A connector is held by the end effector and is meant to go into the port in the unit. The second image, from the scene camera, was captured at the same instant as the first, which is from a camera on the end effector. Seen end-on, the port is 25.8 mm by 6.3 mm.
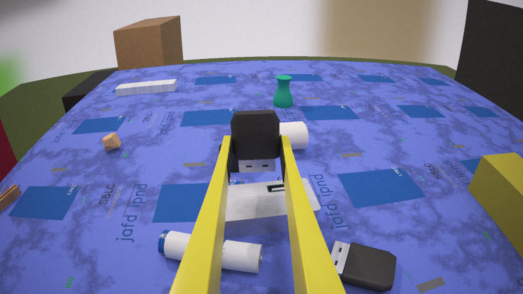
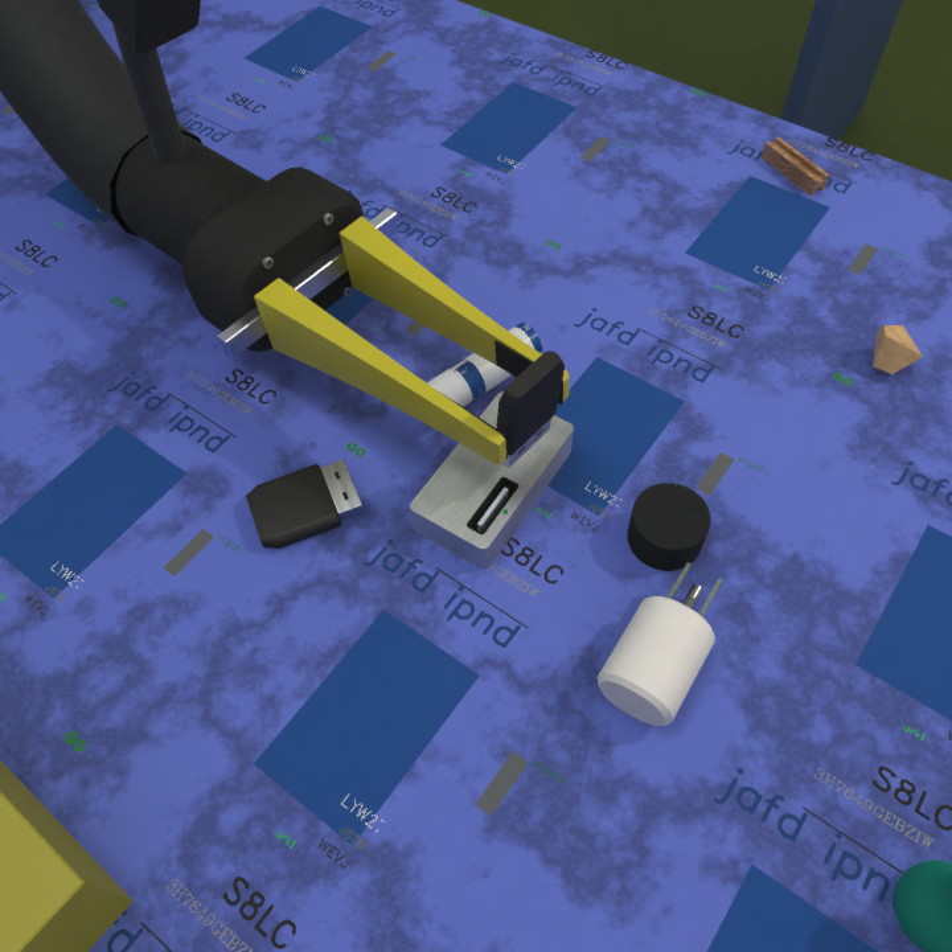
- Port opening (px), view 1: (285, 187)
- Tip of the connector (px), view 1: (257, 169)
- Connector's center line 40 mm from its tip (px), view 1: (254, 117)
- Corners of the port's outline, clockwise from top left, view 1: (267, 186), (300, 182), (302, 187), (269, 191)
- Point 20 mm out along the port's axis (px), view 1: (286, 165)
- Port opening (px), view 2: (492, 505)
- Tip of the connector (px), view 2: (523, 444)
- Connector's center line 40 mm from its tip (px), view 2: (532, 380)
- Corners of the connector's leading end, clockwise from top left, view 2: (496, 460), (537, 421), (549, 429), (508, 468)
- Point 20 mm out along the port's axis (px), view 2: (492, 478)
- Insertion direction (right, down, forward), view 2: [0.03, 0.55, 0.84]
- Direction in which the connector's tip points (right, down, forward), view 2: [-0.04, 0.54, 0.84]
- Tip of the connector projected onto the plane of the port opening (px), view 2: (522, 469)
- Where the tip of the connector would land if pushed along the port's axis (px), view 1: (257, 189)
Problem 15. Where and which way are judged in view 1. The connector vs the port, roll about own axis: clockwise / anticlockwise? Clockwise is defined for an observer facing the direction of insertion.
Clockwise
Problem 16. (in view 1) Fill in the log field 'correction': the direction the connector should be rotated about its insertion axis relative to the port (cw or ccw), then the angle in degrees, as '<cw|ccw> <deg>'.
ccw 8
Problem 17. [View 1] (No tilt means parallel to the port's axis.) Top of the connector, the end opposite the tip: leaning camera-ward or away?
Away
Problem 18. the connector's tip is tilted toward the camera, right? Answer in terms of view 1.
yes
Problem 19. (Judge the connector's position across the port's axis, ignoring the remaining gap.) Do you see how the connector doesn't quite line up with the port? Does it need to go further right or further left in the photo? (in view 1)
It needs to go further right.
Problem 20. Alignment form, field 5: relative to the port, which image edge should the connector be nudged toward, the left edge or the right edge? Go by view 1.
Right edge
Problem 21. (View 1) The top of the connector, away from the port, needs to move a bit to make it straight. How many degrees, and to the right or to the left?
2° to the right
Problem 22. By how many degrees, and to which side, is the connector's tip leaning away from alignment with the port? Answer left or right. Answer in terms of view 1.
2 degrees, right
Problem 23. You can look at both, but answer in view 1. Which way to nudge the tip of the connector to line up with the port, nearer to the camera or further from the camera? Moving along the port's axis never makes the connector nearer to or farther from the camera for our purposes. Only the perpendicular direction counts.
Further
